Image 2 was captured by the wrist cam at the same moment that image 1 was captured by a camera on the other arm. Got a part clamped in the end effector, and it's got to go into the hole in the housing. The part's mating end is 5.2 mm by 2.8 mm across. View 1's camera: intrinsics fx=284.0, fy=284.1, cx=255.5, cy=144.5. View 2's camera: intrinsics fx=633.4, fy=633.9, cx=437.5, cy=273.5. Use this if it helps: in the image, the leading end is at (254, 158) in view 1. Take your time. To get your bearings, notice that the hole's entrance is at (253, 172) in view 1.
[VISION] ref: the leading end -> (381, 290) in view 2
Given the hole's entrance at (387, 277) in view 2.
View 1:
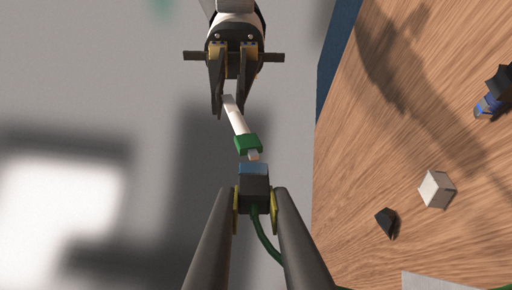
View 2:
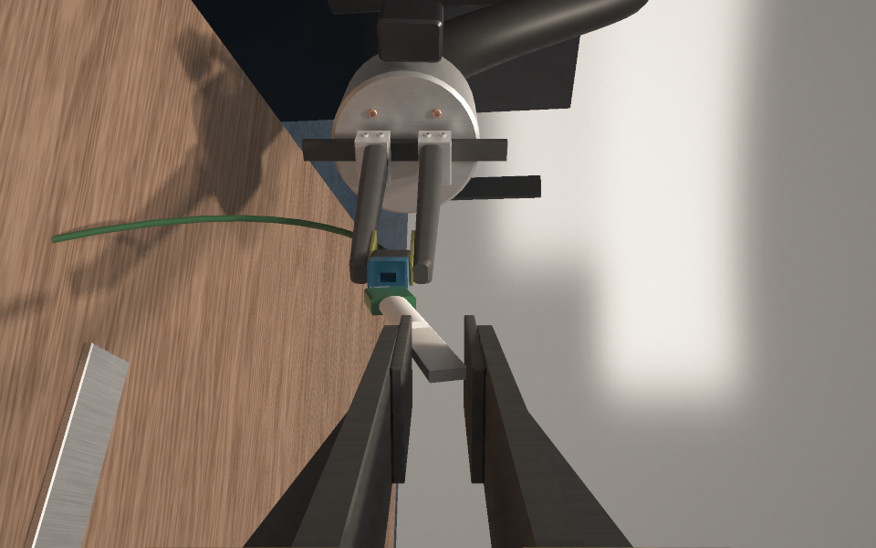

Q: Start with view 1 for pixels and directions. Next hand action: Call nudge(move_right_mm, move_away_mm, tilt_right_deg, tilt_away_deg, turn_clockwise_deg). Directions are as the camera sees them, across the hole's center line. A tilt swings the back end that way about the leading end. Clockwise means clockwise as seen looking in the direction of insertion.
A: nudge(-0.8, -1.4, 15, 1, 0)
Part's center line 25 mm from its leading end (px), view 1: (243, 134)
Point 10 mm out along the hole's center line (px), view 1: (253, 160)
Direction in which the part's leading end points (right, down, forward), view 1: [0.28, 0.56, -0.78]
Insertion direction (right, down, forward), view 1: [0.02, 0.56, -0.83]
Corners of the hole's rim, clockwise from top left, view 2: (378, 272), (395, 272), (395, 282), (379, 282)
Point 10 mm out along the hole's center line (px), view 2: (385, 283)
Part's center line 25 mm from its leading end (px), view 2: (396, 309)
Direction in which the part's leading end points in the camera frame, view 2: [-0.26, -0.20, 0.95]
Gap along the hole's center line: 13.6 mm
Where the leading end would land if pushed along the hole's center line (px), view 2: (384, 281)
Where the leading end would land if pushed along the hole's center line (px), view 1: (255, 174)
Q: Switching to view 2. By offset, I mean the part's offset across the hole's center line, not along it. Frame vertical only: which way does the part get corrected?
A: Toward the top
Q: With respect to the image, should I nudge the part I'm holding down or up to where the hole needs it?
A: up
